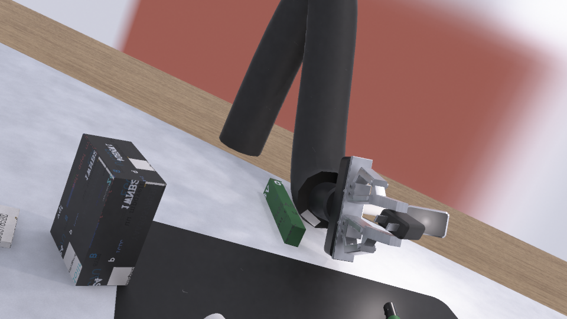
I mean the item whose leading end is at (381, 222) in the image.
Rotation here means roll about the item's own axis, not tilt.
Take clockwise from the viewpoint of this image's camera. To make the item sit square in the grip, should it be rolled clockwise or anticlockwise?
anticlockwise
